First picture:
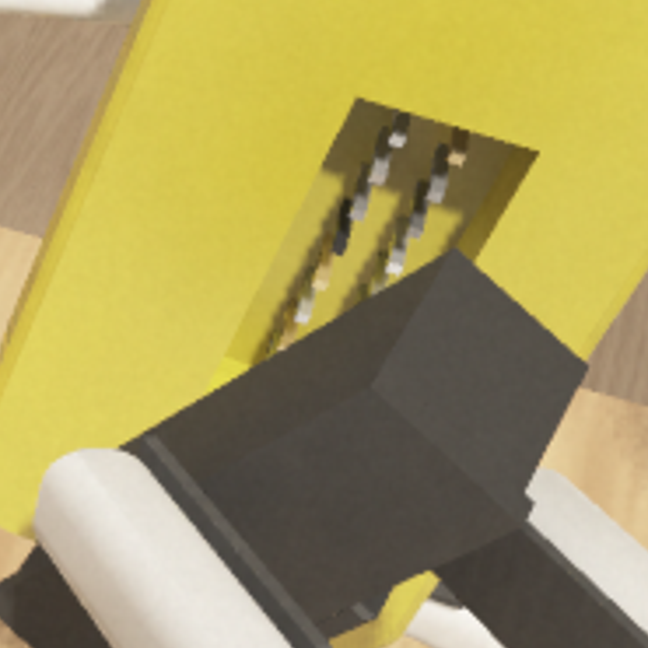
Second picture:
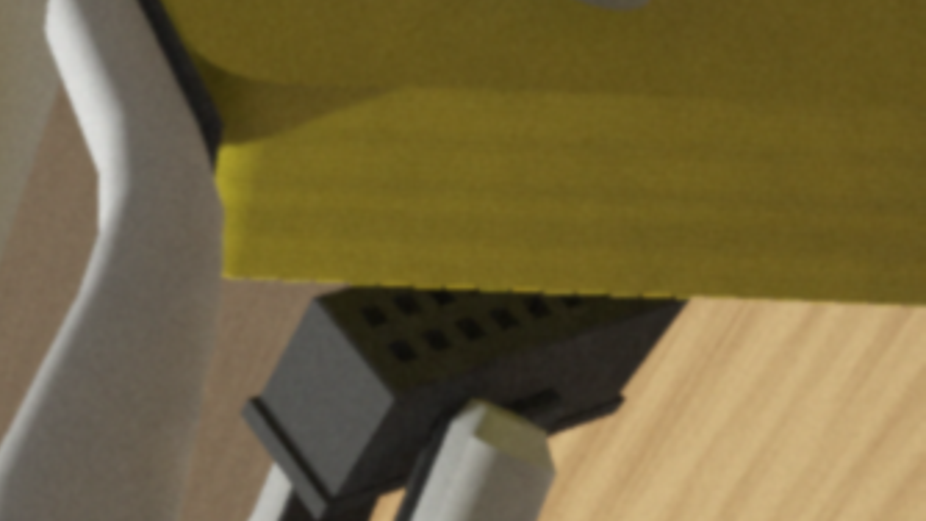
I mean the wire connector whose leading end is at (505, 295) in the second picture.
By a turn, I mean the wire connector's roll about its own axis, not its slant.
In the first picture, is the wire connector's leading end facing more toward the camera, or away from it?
away
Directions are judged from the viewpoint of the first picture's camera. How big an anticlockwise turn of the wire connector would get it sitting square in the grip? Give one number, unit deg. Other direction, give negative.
25
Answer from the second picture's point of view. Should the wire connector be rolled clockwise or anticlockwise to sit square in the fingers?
clockwise
